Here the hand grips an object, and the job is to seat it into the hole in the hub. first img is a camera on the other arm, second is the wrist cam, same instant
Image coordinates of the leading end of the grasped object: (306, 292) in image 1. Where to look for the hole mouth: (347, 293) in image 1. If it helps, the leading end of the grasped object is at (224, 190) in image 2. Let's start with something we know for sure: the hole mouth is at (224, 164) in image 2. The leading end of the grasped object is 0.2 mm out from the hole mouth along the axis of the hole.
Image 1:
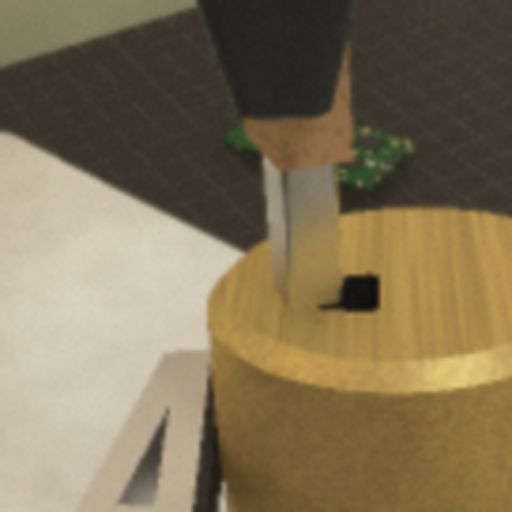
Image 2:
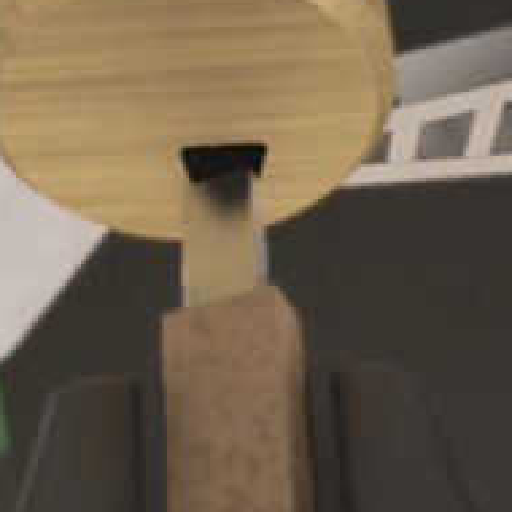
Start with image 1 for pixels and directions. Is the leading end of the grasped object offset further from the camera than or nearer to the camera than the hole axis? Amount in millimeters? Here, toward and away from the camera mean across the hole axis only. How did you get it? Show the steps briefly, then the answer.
Image 1: tip at (306, 292), hole at (347, 293)
Image 2: tip at (224, 190), hole at (224, 164)
Let g be the gap along the axis, d the offset away from image 1's camera, and s the offset to the right in image 1
s ≈ -3.4 mm
In image 1 it looks 0.2 mm out along the axis: 0.9 g + 0.43 d + 0.01 s = 0.2
In image 2 it looks -0.1 mm across the axis (right is positive): -1.0 d - 0.05 s = -0.1
Solving: g = 0.1 mm, d = 0.3 mm
=> further, 0.3 mm

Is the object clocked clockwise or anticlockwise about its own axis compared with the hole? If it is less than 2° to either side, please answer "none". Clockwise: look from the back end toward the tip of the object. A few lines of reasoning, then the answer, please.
Across its tip, its midline runs from (281, 297) to (331, 287)
Matched to the hole, that would run from (279, 292) to (333, 291)
So it's rolled about 22° anticlockwise
=> anticlockwise

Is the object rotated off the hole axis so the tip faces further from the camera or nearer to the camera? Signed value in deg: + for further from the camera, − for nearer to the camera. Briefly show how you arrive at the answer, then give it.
If it were straight, the object would be seen about 64° from end-on
It's seen about 64° from end-on
Its back end leans 64 - 64 = 0°
=> 0
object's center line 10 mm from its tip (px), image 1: (299, 182)
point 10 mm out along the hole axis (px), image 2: (229, 260)
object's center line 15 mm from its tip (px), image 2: (232, 336)
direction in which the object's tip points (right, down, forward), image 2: [-0.04, -0.87, 0.50]
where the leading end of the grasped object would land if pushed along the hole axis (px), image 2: (224, 189)
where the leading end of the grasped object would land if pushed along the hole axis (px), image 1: (306, 293)

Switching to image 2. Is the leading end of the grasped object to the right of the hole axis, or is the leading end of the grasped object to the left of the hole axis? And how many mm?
left, 0.1 mm
